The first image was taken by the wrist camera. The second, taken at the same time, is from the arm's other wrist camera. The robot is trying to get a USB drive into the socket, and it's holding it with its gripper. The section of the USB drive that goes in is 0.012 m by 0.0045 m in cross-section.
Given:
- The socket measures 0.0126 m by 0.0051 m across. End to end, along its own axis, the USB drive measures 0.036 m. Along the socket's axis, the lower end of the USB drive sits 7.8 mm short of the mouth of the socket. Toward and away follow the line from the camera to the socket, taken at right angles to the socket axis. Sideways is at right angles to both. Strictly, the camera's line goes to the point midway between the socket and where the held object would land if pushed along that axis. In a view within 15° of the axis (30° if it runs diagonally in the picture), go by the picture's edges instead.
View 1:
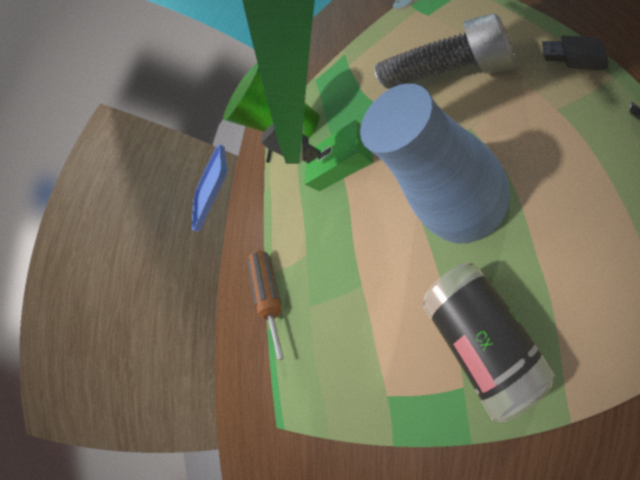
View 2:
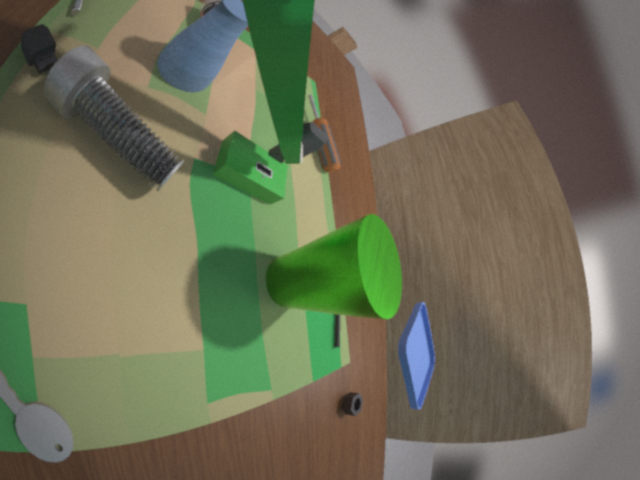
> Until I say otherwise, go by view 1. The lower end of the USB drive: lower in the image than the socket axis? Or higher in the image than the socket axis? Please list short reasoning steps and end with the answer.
Tip at [314, 157], socket at [324, 153]
Gap along the axis ≈ 7.8 mm
Pushed straight in, it lands at [323, 162]
Its miss has a component of 8.2 px down in the image
Scale that way ≈ 1.48 px/mm
Offset = 8.2 / 1.48 = 5.5 mm
Final answer: lower
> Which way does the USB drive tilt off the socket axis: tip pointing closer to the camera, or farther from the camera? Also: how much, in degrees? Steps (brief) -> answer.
If it were straight, the USB drive would be seen about 60° from end-on
It's seen about 60° from end-on
Its rear end leans 60 - 60 = 0°
Final answer: 0°
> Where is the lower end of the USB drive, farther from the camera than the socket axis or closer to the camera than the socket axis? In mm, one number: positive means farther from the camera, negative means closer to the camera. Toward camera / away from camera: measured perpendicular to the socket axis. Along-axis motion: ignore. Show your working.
View 1: tip at [314, 157], socket at [324, 153]
View 2: tip at [274, 157], socket at [264, 169]
Let g be the gap along the axis, d the offset away from view 1's camera, and s the offset downward in view 1
s ≈ 5.5 mm
In view 1 it looks 4.0 mm out along the axis: 0.85 g + 0.53 d - 0.01 s = 4.0
In view 2 it looks -3.9 mm across the axis (down is positive): 0.99 d + 0.14 s = -3.9
Solving: g = 7.7 mm, d = -4.7 mm
Final answer: -4.7
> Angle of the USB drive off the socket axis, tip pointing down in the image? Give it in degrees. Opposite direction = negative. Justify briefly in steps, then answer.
Tip at [314, 157]
30 mm back along its center line: [276, 136]
If it were straight, that would be at [276, 136]
The difference has a component of 0.0 px down in the image
At about 1.69 px/mm, that's 0.0 / 1.69 = 0.0 mm
Its rear end leans asin(0.0 / 30) = 0° that way
Final answer: 0
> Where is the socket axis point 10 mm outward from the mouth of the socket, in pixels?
[313, 146]
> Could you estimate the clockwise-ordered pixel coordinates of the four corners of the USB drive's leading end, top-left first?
[308, 158], [321, 150], [321, 155], [308, 164]
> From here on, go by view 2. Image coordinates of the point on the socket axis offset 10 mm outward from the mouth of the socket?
[274, 163]
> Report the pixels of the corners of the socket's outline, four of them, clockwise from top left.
[257, 162], [271, 171], [270, 177], [256, 168]
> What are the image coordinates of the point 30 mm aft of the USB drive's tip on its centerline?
[310, 136]
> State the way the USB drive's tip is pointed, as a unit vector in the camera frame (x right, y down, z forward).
[-0.79, 0.21, 0.57]
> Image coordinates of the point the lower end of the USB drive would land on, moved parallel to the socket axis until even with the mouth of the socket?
[266, 161]
